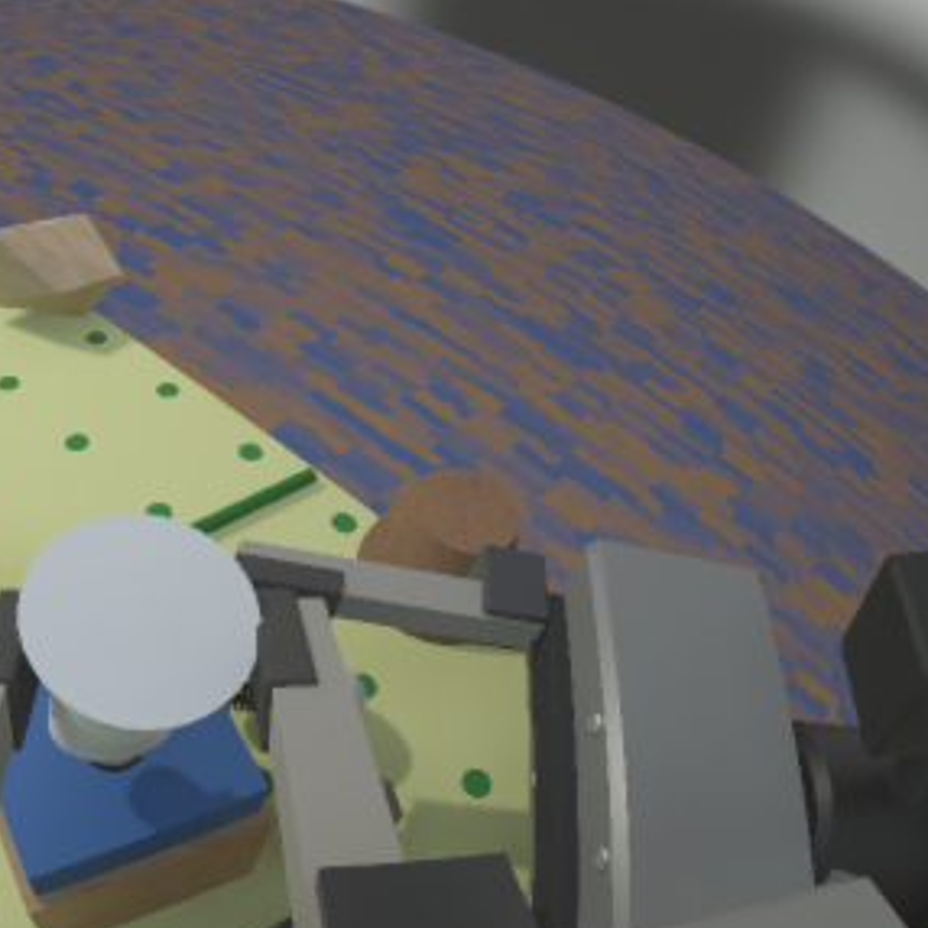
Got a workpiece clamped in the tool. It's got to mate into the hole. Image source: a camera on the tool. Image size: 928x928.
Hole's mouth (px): (113, 742)
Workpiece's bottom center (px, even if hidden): (111, 735)
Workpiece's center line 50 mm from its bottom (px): (134, 639)
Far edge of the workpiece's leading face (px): (109, 705)
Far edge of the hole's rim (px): (111, 713)
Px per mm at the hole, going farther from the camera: 3.7
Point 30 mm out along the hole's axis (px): (109, 684)
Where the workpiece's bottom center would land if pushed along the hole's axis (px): (112, 756)

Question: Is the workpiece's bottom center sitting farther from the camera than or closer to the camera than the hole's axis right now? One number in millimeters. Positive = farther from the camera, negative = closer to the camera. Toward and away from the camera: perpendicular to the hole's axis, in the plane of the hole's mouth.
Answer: -3.8

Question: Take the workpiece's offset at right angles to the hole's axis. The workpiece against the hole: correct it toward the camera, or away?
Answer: away

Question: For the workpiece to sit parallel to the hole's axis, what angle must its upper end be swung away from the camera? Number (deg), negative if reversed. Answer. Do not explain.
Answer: 6

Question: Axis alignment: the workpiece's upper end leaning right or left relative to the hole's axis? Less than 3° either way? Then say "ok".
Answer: Right

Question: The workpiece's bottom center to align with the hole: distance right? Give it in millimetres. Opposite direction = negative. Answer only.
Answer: 0.5
